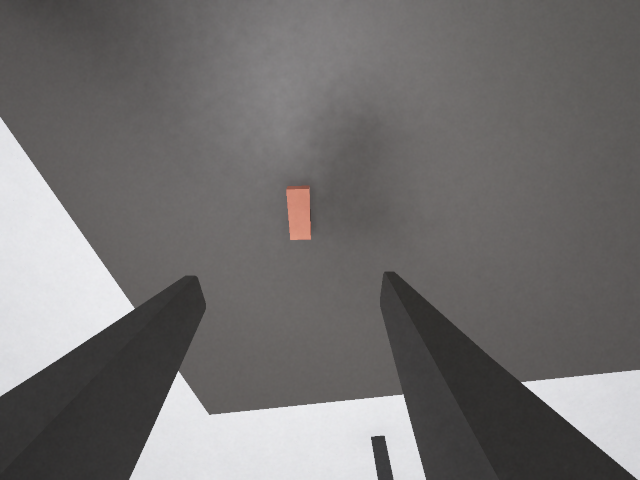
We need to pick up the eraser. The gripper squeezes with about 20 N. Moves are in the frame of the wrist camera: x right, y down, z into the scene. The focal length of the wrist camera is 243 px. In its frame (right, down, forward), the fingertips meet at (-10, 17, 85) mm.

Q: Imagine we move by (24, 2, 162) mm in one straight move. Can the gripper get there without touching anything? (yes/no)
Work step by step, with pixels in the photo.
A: Path of the gripper's tip: (291, 289) to (334, 258)
Height above the table: 159 mm to 16 mm
Nothing is in the way.
Answer: yes
